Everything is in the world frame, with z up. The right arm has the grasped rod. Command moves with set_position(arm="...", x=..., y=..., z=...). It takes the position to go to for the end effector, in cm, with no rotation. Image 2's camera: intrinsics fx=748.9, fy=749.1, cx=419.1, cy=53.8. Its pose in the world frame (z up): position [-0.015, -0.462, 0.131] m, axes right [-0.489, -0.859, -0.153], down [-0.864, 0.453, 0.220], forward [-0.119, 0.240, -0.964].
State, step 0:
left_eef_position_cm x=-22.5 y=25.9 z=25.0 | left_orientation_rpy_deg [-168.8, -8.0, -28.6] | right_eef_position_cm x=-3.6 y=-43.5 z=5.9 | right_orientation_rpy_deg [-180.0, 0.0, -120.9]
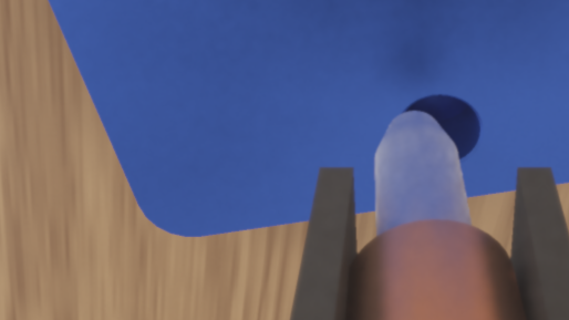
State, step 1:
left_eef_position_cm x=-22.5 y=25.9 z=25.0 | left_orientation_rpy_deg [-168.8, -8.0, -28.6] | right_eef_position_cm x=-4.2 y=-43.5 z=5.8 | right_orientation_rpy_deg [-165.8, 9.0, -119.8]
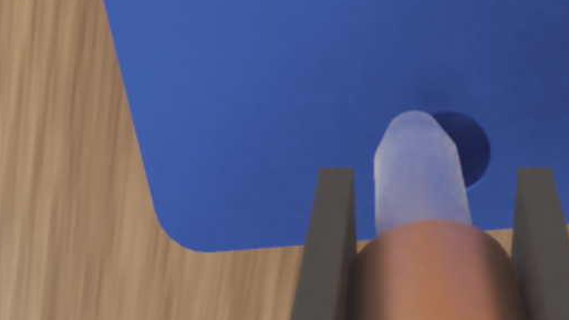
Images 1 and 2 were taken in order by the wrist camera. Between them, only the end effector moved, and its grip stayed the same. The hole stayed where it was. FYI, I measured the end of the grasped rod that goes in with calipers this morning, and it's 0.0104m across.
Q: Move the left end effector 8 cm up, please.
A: set_position(arm="left", x=-22.5, y=25.9, z=33.0)
